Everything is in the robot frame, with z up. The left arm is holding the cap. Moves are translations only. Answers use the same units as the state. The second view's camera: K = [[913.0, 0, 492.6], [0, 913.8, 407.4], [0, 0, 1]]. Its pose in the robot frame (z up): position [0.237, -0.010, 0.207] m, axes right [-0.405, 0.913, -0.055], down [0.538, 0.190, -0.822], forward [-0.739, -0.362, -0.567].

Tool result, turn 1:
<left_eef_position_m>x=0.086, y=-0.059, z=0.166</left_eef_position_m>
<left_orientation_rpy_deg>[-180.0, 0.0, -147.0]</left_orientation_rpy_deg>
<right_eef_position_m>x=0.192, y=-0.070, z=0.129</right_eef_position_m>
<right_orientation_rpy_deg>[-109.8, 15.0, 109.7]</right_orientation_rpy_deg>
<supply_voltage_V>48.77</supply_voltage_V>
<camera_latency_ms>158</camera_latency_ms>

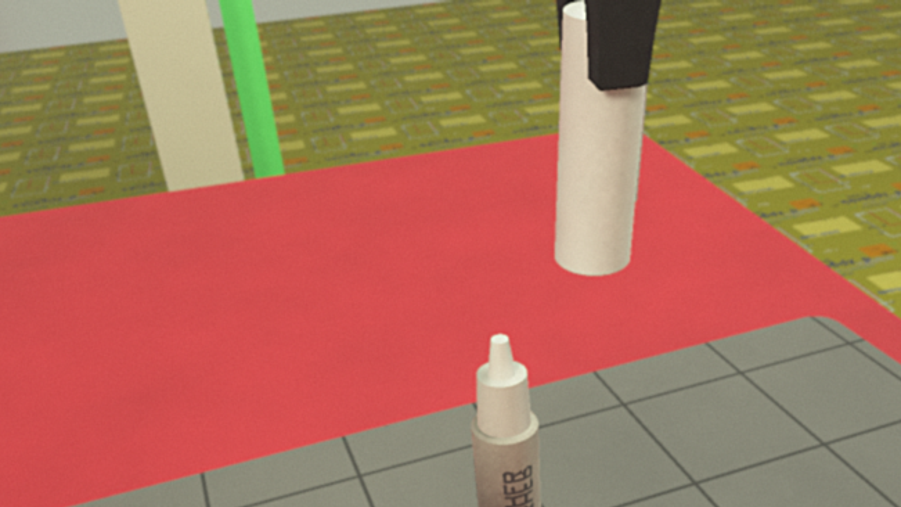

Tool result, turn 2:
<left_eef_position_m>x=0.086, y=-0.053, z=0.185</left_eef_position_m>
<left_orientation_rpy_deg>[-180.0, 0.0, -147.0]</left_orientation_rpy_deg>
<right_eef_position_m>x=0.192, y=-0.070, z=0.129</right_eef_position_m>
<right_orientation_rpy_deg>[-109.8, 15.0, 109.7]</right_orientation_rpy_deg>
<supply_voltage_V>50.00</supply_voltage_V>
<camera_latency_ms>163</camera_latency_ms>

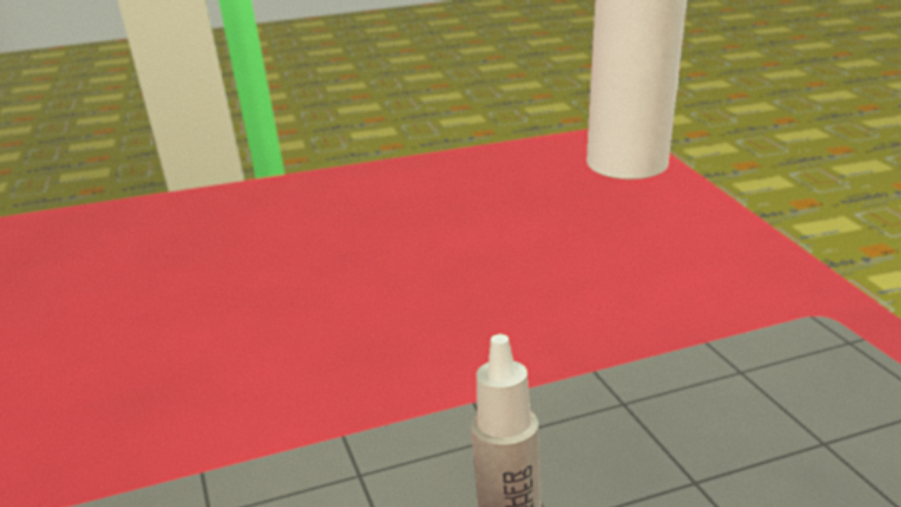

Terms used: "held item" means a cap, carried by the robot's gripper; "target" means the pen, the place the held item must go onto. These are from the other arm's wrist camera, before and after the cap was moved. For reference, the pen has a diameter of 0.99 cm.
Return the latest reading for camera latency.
163 ms

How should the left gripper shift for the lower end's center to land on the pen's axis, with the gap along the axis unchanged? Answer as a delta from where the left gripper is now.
x=0.029, y=-0.013, z=0.000

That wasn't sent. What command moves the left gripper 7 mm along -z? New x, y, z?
x=0.086, y=-0.053, z=0.178

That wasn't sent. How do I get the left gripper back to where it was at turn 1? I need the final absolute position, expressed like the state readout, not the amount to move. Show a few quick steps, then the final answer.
Now at x=0.086, y=-0.053, z=0.185
Move by x=0.000, y=-0.006, z=-0.019
x: 0.086 + 0.000 = 0.086
y: -0.053 - 0.006 = -0.059
z: 0.185 - 0.019 = 0.166
=> x=0.086, y=-0.059, z=0.166
